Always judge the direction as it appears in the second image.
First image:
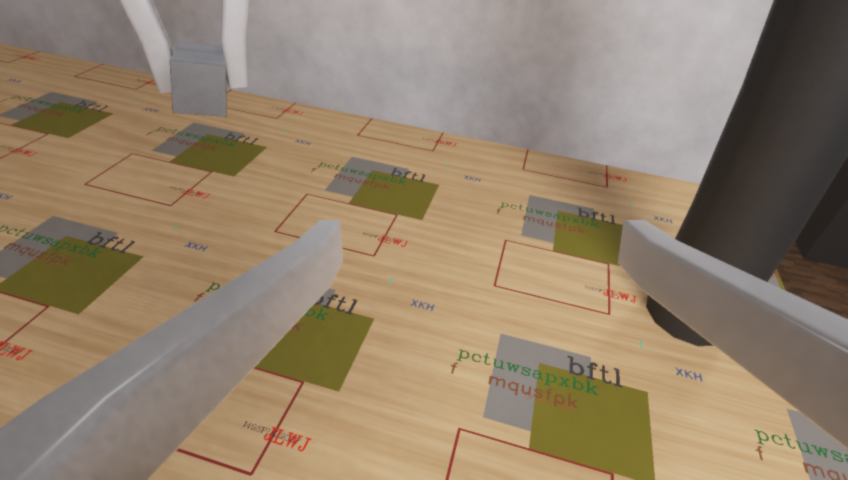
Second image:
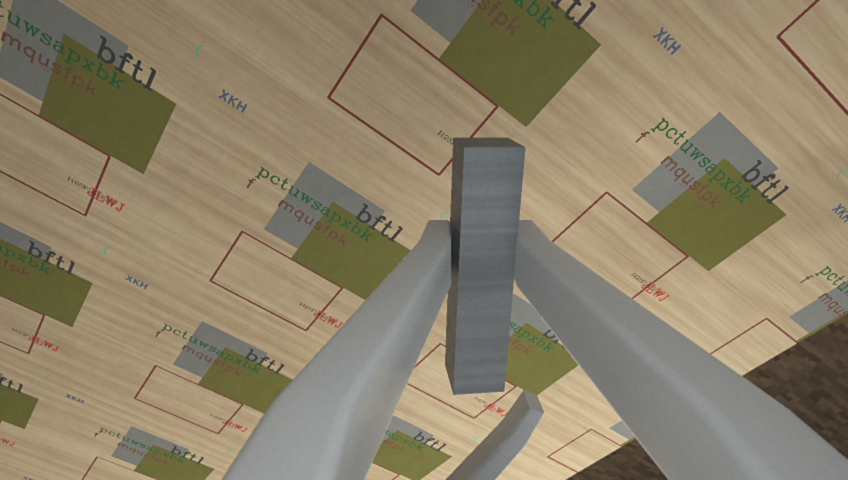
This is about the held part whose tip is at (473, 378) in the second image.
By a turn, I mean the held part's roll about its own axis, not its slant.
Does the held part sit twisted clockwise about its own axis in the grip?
No
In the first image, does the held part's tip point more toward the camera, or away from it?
Toward
